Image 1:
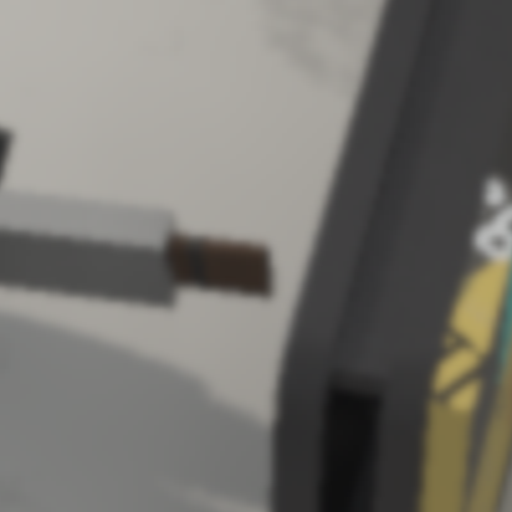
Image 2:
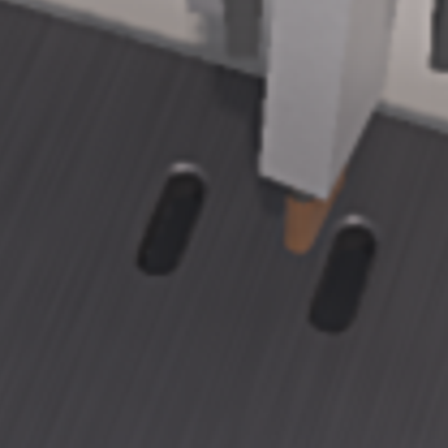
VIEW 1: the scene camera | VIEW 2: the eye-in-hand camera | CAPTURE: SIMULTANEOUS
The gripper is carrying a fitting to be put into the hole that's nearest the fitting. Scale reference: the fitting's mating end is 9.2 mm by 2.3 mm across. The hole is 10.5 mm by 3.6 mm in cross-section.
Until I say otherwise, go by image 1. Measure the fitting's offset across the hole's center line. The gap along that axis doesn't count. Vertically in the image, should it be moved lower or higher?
Higher
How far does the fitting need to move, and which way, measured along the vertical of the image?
2 mm toward the top
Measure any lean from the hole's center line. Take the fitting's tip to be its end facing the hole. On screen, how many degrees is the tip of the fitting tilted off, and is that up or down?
3.6°, up
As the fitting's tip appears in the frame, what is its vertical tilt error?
Tip tilted up
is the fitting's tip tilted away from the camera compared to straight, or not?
no
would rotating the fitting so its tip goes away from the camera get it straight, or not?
yes
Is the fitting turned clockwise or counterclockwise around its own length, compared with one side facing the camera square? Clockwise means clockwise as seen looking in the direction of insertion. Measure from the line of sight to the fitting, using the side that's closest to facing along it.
counterclockwise
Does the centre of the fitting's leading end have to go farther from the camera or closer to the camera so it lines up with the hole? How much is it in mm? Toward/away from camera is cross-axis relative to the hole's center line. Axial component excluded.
farther, 2 mm
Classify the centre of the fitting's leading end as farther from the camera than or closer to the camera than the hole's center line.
closer
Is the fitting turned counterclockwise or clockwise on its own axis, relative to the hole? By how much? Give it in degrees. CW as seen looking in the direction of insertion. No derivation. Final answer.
clockwise, 5.4°
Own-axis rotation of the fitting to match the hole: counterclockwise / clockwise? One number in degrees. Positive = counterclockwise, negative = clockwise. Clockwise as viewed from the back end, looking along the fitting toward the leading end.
5.4
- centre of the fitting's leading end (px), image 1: (270,271)
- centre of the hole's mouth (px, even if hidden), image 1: (357,269)
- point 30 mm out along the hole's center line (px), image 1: (108,221)
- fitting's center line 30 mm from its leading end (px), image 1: (23,241)
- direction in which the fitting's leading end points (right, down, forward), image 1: [0.97, 0.14, -0.19]
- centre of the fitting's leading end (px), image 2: (313,210)
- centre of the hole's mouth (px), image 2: (343,273)
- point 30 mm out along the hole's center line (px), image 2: (357,96)
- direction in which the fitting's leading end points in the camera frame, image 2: [0.00, 0.66, 0.76]
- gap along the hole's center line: 10 mm
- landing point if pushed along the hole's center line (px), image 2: (311,263)
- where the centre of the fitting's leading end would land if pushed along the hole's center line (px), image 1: (352,287)
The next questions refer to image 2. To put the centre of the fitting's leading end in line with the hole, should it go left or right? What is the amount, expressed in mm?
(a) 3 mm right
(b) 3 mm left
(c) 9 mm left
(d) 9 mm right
a
